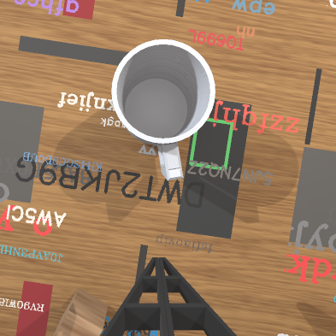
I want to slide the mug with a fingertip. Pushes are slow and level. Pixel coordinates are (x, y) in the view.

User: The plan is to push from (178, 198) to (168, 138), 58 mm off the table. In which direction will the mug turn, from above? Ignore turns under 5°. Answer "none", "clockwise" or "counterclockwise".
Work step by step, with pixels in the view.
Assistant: In the view, it goes mostly up.
The center of mass is at (159, 111). Projected to the push's height, it's at (161, 107).
The push's line passes through the center of mass.
Pushing up, through the center of mass, slides it with almost no turn.
Answer: none
